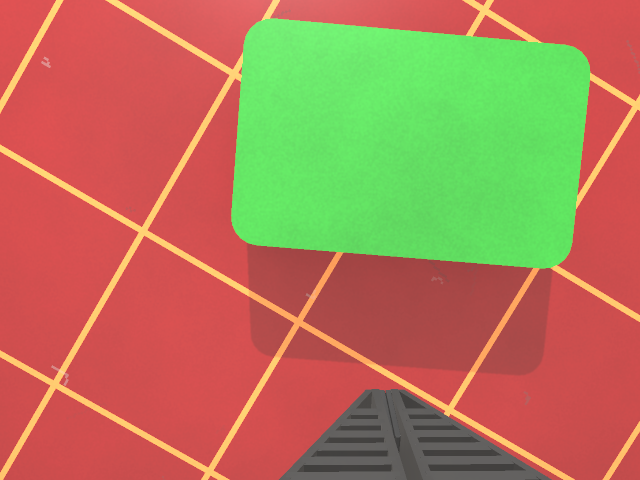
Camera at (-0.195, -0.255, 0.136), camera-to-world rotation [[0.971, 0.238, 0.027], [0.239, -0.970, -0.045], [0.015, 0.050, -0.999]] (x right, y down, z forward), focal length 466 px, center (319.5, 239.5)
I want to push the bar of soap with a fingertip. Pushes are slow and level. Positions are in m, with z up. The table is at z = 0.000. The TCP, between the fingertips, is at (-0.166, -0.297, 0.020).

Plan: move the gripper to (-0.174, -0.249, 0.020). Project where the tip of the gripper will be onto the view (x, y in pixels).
(398, 212)

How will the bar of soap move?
It slides along with almost no turn.
